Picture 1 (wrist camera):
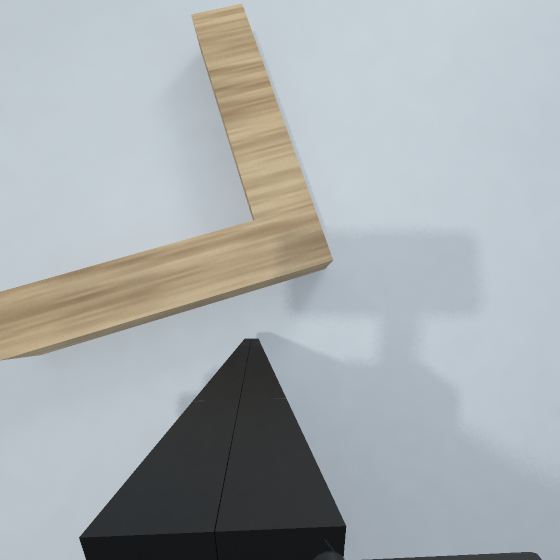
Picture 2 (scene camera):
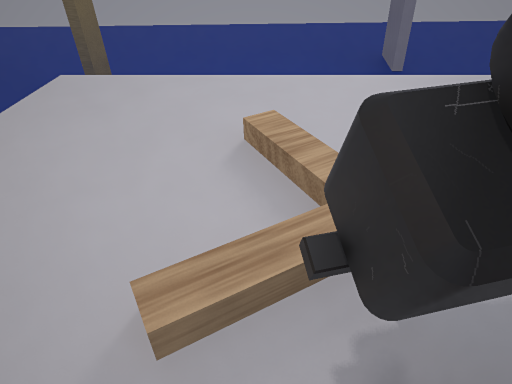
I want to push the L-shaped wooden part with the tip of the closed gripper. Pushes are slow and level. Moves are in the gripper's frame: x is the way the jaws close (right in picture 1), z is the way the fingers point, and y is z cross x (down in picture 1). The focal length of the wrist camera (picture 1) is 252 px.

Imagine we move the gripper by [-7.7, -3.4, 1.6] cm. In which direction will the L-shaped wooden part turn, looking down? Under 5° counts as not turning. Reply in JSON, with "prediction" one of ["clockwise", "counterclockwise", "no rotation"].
{"prediction": "clockwise"}

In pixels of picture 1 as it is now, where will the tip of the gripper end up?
[85, 273]

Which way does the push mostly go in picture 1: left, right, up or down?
left

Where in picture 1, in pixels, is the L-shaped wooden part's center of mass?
[211, 201]

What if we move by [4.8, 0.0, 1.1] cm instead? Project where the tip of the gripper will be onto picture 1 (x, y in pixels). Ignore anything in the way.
[350, 337]

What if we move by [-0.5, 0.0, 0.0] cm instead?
[240, 352]
